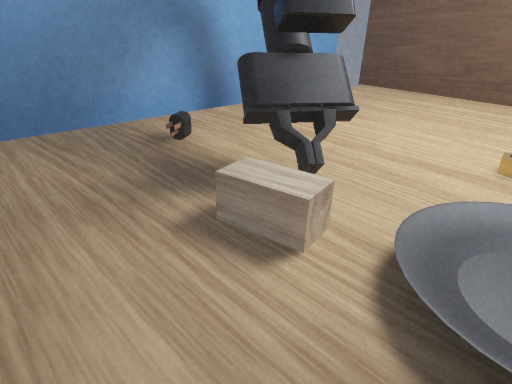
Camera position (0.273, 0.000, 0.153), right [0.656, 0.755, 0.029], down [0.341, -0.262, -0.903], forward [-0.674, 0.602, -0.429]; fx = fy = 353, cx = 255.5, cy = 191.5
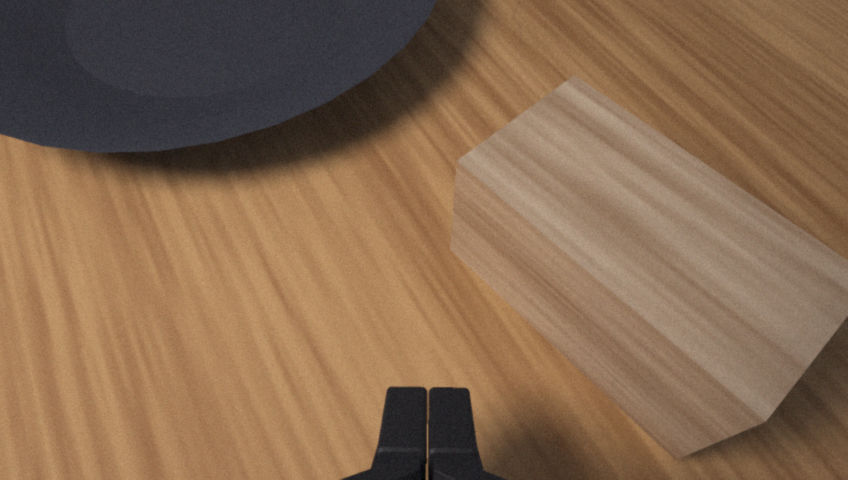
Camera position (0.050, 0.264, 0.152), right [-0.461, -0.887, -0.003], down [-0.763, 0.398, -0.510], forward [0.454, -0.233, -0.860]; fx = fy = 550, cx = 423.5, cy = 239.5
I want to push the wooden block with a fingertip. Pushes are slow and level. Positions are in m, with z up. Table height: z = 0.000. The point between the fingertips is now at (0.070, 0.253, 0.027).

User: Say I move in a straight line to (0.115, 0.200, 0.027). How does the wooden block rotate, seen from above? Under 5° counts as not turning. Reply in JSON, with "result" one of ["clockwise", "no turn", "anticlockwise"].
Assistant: {"result": "clockwise"}
